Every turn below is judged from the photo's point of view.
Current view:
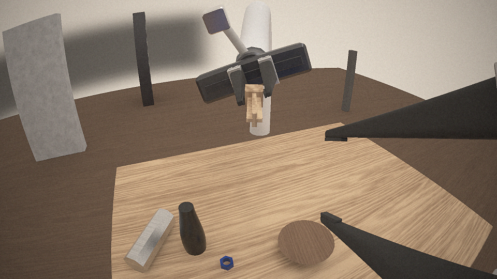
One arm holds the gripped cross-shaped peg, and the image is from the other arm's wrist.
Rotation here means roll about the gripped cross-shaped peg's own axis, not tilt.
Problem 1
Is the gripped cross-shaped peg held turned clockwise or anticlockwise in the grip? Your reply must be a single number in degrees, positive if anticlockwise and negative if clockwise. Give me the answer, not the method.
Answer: -19
